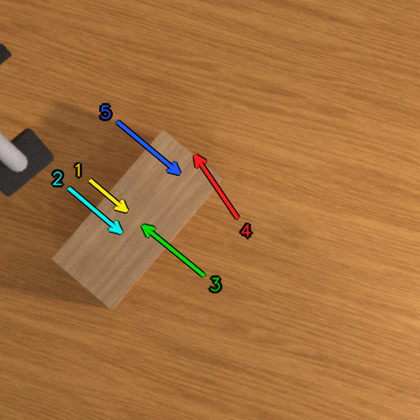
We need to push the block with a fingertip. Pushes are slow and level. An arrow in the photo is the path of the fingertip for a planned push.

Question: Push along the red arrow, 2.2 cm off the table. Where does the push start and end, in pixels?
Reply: From (237, 217) to (195, 156)

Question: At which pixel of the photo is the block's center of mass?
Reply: (137, 221)

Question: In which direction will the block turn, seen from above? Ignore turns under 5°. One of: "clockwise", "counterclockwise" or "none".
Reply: counterclockwise
